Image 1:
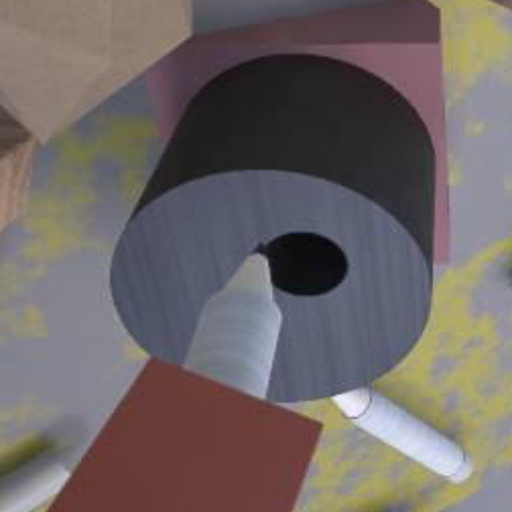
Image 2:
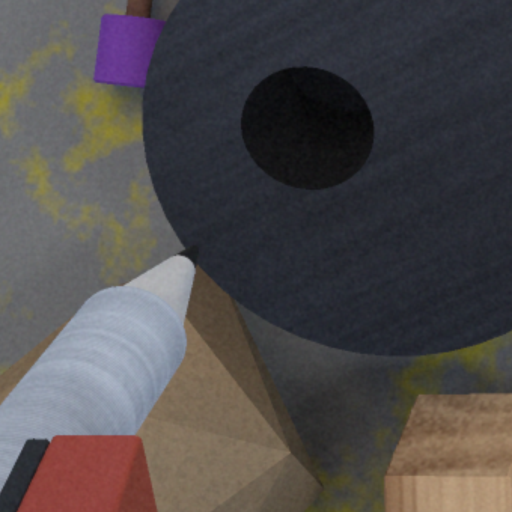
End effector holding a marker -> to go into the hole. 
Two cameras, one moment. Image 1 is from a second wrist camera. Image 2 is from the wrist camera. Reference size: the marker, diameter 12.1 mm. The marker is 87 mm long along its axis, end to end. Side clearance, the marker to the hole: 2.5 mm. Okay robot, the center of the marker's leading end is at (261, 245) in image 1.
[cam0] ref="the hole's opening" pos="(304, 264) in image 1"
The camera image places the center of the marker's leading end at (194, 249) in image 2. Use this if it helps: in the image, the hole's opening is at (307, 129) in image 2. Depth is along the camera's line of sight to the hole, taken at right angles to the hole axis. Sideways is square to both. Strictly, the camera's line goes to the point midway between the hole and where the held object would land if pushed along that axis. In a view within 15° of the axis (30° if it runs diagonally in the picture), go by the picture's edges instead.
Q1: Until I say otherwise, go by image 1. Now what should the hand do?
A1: Tilt the marker's tail end 3° to the far side, pivoting on its leading end. Shift the marker 8.4 mm right and 13.5 mm to the far side. Then guide it straight in.
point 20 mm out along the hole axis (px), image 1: (289, 333)
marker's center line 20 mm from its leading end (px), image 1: (242, 316)
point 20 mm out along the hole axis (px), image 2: (273, 195)
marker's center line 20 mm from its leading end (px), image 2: (132, 334)
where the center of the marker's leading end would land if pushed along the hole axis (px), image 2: (221, 203)
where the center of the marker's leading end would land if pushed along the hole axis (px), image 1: (273, 203)
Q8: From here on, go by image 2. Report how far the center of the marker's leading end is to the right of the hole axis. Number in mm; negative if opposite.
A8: -5.0
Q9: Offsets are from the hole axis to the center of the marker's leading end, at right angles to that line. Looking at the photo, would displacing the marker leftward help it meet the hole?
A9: No
